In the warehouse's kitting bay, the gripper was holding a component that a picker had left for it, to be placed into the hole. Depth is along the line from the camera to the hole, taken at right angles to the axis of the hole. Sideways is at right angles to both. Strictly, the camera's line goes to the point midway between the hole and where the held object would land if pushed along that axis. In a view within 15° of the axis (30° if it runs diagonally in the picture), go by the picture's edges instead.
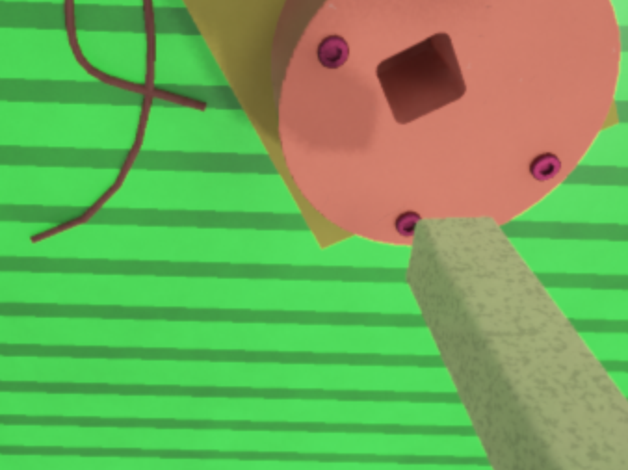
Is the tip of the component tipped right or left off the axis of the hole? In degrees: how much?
3.4° left
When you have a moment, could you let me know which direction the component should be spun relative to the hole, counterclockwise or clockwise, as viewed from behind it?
Counterclockwise
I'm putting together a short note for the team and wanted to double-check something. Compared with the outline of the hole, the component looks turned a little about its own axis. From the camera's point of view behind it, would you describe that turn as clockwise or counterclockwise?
Clockwise
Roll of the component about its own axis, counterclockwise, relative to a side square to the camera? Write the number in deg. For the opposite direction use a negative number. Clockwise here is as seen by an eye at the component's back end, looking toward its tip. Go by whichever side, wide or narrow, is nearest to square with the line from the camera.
-34.4
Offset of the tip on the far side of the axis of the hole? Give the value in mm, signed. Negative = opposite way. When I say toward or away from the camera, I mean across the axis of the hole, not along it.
16
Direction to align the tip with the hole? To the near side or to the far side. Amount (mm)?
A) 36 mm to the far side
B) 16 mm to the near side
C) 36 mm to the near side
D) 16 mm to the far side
B
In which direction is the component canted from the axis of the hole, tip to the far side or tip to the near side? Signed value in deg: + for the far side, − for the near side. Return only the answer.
0.7
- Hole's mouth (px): (421, 80)
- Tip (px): (448, 251)
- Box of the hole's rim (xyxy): [372, 27, 468, 127]
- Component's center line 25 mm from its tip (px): (497, 334)
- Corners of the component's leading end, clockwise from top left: (416, 218), (496, 216), (478, 281), (404, 283)
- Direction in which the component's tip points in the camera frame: [-0.04, -0.59, 0.81]
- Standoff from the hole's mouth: 39 mm
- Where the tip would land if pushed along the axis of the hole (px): (405, 157)
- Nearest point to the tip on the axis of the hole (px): (472, 163)
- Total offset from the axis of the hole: 19 mm
